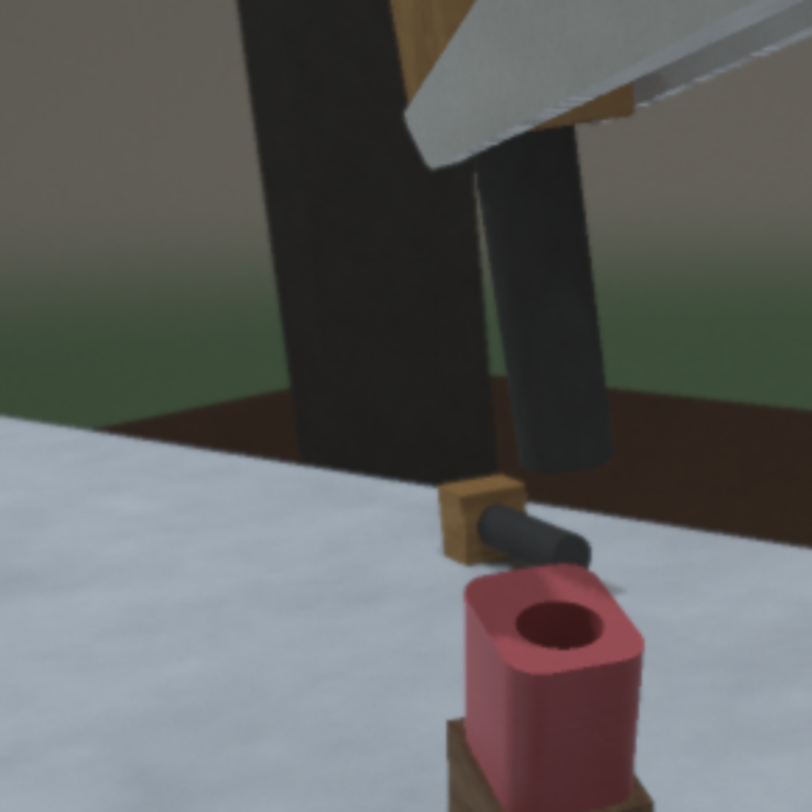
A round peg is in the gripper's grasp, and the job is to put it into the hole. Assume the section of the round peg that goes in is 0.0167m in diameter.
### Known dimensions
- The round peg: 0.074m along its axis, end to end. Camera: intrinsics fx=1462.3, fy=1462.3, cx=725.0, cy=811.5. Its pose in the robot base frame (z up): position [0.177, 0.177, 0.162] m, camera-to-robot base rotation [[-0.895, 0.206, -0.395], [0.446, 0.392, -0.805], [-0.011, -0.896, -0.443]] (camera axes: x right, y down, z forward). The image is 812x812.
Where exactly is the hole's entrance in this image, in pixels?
(560, 624)
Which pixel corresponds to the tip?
(567, 457)
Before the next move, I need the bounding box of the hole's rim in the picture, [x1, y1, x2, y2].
[515, 601, 604, 649]
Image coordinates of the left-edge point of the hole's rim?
(515, 622)
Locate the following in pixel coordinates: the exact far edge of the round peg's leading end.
(568, 442)
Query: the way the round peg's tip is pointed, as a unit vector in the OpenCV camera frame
[0.08, 0.84, 0.54]
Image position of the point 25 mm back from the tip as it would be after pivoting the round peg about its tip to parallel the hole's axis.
(572, 318)
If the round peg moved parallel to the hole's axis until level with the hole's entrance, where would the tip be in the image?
(560, 625)
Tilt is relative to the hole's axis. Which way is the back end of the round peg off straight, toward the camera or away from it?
Away from the camera, by 8°.
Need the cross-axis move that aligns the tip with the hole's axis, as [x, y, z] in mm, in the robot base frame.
[0.1, -0.2, 0.0]
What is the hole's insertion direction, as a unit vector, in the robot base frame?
[0.00, -0.26, -0.97]
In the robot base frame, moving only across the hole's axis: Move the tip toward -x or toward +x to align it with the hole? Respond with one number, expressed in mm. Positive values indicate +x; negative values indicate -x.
0
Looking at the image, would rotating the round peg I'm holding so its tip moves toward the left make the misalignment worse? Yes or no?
No
